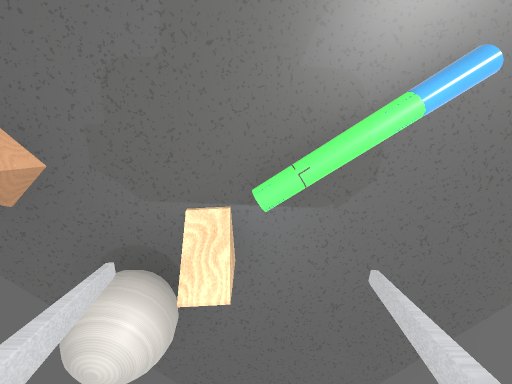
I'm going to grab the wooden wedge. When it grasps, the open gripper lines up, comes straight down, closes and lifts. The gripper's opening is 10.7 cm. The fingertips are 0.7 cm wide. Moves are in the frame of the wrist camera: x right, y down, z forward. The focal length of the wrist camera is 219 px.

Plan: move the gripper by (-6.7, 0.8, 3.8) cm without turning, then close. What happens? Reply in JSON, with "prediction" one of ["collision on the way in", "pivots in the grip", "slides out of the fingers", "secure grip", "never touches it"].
{"prediction": "collision on the way in"}

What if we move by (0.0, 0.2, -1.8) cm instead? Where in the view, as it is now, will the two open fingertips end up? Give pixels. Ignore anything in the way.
(78, 293) and (397, 300)

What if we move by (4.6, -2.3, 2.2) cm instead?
(232, 209) and (435, 216)
